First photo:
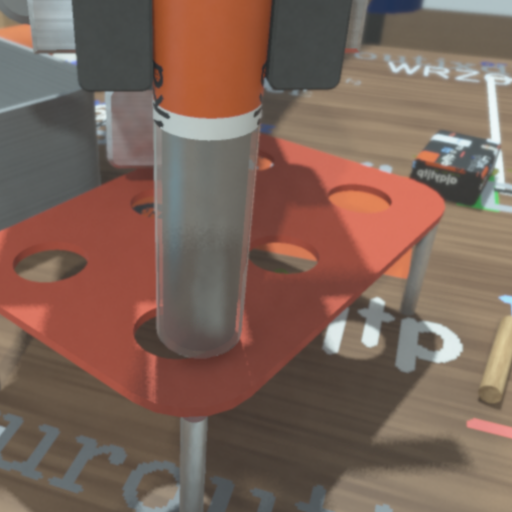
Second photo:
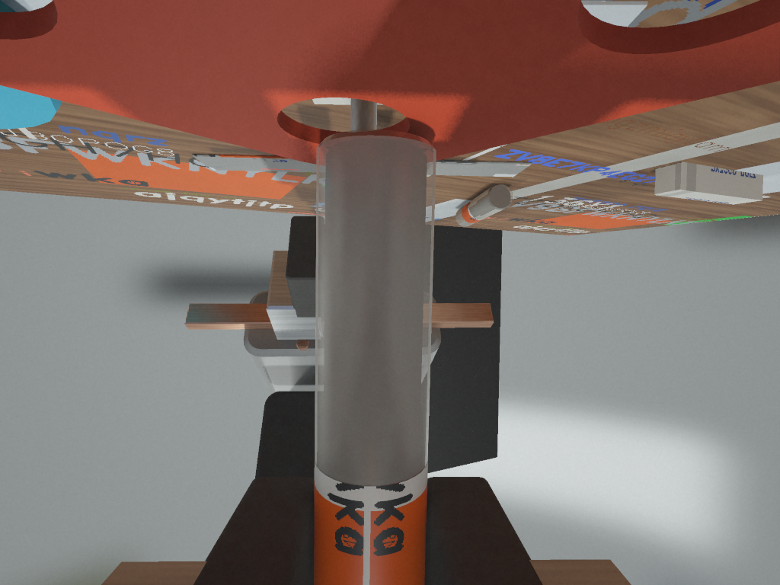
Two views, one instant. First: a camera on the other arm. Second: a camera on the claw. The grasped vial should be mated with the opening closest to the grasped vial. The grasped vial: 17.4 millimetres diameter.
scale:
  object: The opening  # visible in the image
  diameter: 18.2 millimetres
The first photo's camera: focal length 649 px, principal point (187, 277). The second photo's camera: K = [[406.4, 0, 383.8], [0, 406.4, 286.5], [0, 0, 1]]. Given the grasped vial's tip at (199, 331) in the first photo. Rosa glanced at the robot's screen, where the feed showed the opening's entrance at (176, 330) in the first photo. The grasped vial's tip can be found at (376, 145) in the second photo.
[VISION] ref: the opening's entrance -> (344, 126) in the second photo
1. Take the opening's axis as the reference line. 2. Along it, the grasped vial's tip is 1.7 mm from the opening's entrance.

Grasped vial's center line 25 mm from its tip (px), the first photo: (202, 229)
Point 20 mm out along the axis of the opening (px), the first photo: (176, 249)
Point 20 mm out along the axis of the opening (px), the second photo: (342, 270)
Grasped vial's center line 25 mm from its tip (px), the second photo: (373, 315)
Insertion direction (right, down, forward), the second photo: [0.01, -1.00, -0.03]
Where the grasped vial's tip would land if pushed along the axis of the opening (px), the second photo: (376, 134)
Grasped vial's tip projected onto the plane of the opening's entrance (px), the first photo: (198, 338)
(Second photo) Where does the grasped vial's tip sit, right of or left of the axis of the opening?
Right
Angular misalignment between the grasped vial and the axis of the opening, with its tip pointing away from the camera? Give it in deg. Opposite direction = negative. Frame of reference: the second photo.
-3
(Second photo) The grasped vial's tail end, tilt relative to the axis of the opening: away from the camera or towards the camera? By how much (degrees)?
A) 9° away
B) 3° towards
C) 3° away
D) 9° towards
C
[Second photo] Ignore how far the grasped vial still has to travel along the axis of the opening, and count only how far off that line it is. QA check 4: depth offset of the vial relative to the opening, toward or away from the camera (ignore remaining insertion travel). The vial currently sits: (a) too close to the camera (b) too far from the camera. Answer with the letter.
b
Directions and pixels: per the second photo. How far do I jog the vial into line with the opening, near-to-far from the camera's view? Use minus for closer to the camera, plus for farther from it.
-2.6 mm
